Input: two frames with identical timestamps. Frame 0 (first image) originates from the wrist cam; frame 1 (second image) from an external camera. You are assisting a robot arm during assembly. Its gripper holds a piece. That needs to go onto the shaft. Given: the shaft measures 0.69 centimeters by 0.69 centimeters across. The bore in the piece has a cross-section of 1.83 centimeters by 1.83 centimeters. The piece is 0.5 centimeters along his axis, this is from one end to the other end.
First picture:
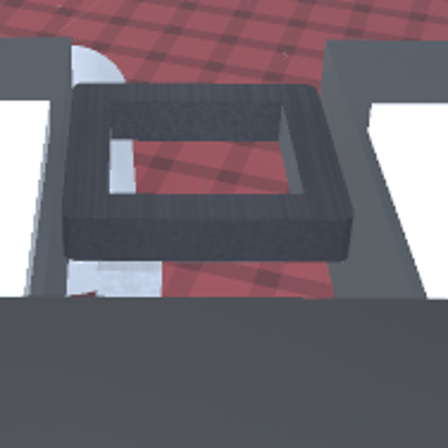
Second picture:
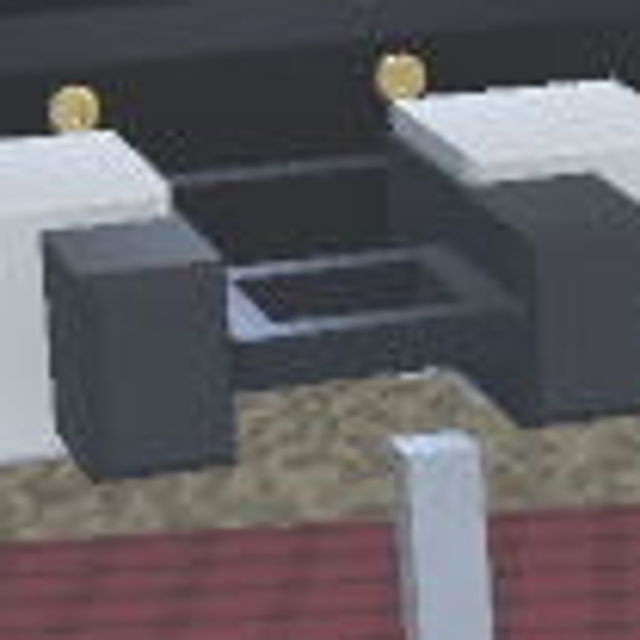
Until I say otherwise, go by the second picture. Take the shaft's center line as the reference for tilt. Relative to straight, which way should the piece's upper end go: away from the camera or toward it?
Its upper end should go away from the camera.
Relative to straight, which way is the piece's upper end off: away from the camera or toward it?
Its upper end is off toward the camera.
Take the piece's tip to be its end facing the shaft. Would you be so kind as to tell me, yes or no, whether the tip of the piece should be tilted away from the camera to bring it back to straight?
No
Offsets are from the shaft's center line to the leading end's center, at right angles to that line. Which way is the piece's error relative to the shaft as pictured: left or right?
Left
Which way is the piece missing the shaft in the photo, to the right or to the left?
It's missing it to the left.
